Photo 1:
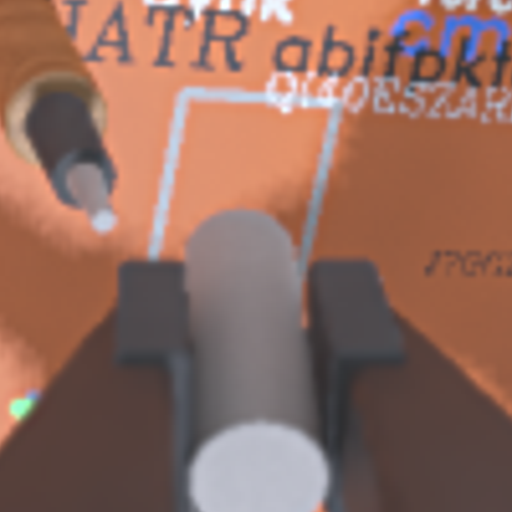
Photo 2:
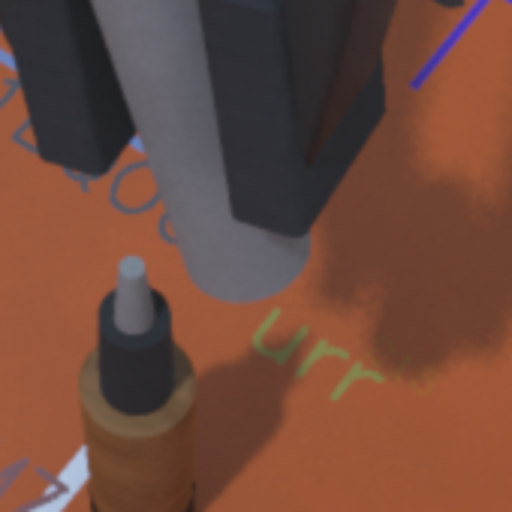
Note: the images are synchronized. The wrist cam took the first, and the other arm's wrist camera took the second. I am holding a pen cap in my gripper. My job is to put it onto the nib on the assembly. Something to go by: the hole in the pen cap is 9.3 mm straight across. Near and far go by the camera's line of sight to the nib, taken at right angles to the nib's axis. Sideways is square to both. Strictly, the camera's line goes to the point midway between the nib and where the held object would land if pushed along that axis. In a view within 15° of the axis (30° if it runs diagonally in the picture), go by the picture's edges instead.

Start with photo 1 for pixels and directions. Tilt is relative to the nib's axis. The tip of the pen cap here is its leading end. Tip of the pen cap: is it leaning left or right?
Right.

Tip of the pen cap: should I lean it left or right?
Left.

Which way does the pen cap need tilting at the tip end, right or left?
Left

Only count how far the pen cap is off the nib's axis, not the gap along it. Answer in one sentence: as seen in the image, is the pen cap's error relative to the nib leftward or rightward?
Its error is rightward.

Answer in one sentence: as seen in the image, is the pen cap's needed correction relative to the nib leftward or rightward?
Its needed correction is leftward.

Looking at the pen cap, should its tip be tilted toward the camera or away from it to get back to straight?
toward

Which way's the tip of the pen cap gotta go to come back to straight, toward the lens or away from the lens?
Toward

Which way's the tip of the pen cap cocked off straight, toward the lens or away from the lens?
Away
